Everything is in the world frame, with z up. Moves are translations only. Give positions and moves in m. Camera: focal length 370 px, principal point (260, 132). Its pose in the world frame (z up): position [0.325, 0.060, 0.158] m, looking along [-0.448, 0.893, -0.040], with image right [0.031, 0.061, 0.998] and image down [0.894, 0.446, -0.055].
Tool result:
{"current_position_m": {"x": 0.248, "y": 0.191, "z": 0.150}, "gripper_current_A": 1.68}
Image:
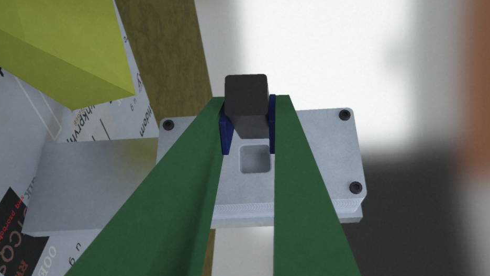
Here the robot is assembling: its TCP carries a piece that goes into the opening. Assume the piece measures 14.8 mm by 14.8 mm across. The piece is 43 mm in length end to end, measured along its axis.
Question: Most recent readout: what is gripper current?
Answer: 1.68 A
